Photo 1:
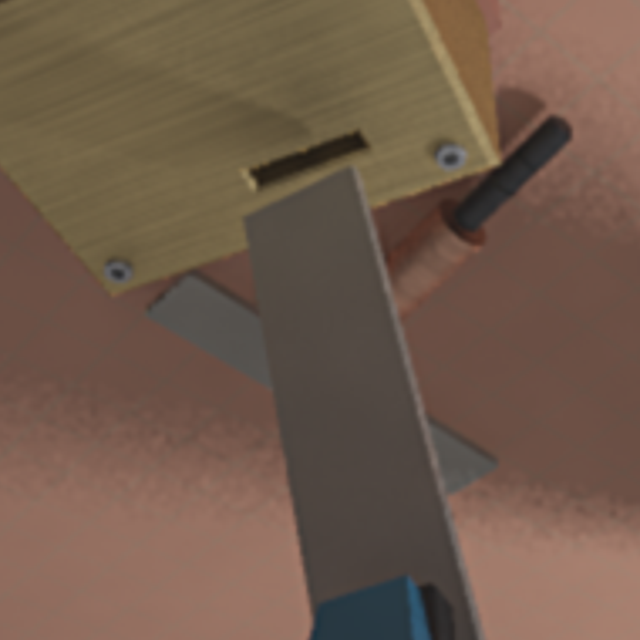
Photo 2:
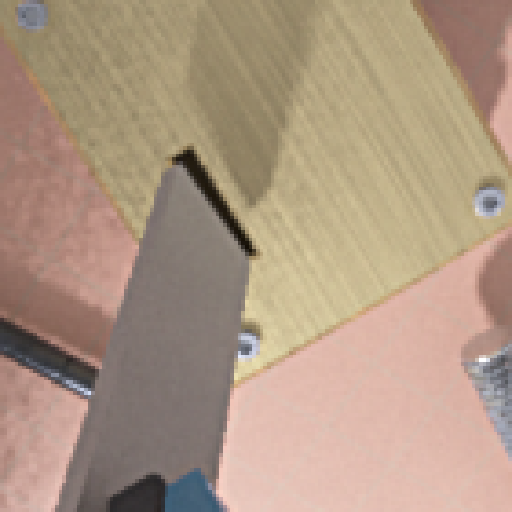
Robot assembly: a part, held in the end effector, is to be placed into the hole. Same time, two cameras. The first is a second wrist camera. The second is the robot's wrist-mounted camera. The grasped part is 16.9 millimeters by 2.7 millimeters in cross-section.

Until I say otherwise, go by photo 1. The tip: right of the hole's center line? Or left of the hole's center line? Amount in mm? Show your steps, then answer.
Tip at (301, 195), hole at (306, 161)
Gap along the axis ≈ 6.5 mm
Pushed straight in, it lands at (304, 166)
Its miss has a component of 1.5 px left
Scale that way ≈ 7.18 px/mm
Offset = 1.5 / 7.18 = 0.2 mm
Final answer: Left, 0.2 mm
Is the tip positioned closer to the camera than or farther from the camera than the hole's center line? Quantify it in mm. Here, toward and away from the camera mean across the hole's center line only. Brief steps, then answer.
Photo 1: tip at (301, 195), hole at (306, 161)
Photo 2: tip at (207, 216), hole at (214, 207)
Let g be the gap along the axis, d the offset away from photo 1's camera, and s the offset to the right in photo 1
s ≈ -0.2 mm
In photo 1 it looks 4.7 mm out along the axis: 0.61 g + 0.79 d = 4.7
In photo 2 it looks -0.9 mm across the axis (right is positive): -1.0 d - 0.01 s = -0.9
Solving: g = 6.5 mm, d = 0.9 mm
Final answer: Farther, 0.9 mm
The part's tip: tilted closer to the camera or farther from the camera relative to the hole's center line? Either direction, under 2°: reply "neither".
Closer
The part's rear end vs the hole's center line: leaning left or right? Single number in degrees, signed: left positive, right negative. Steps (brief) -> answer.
Tip at (301, 195)
50 mm back along its center line: (372, 519)
If it were straight, that would be at (266, 497)
The difference has a component of 109.5 px right
At about 9.43 px/mm, that's 109.5 / 9.43 = 11.6 mm
Its rear end leans asin(11.6 / 50) = 13° that way, so its tip points left
Final answer: -13
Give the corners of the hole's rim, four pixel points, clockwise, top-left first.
(246, 172), (358, 132), (368, 150), (257, 189)
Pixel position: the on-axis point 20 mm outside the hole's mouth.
(295, 256)
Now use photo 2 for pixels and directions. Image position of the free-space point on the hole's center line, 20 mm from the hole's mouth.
(214, 245)
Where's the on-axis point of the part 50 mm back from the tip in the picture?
(153, 457)
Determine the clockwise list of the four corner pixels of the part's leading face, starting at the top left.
(162, 171), (179, 161), (251, 260), (234, 269)
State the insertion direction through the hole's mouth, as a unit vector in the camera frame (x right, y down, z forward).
[0.09, -0.21, 0.97]
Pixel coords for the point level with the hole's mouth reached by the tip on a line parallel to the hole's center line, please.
(208, 205)
